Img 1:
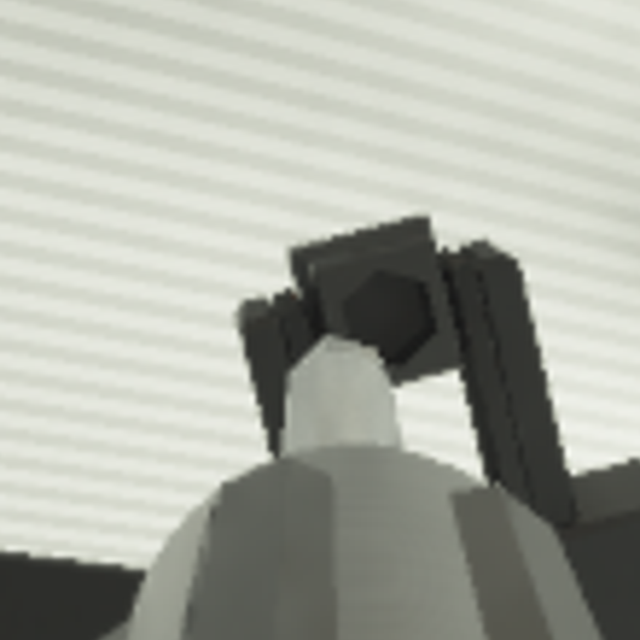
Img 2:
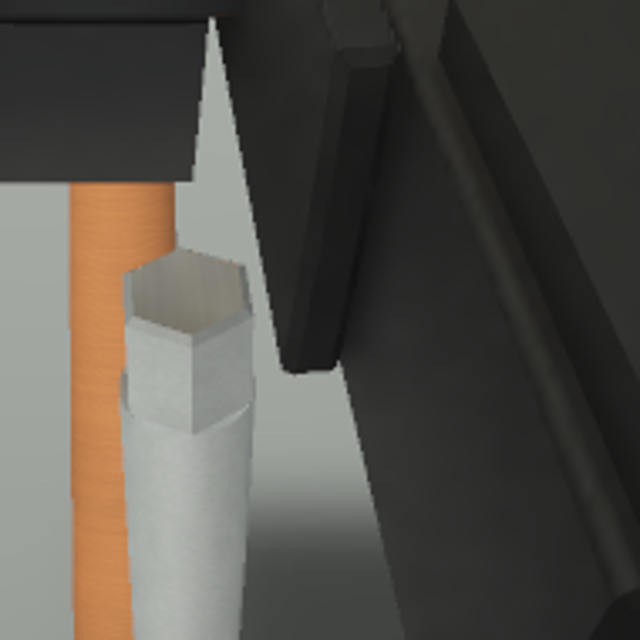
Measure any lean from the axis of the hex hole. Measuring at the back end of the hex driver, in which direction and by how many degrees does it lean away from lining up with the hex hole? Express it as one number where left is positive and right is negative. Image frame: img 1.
+3°
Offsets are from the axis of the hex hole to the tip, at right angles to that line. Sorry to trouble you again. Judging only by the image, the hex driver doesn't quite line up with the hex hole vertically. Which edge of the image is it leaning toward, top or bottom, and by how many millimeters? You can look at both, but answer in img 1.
Bottom, 5.0 mm
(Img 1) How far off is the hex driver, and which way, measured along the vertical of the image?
5.0 mm toward the bottom
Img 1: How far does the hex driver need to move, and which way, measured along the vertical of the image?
5.0 mm toward the top
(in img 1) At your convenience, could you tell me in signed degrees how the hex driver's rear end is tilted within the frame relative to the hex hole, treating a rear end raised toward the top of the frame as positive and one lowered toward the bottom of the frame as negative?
-5°
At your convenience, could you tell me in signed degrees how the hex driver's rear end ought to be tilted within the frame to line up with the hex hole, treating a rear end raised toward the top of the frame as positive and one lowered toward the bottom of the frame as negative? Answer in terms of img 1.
+5°
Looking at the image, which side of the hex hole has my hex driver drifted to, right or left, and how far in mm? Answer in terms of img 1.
Left, 5.4 mm
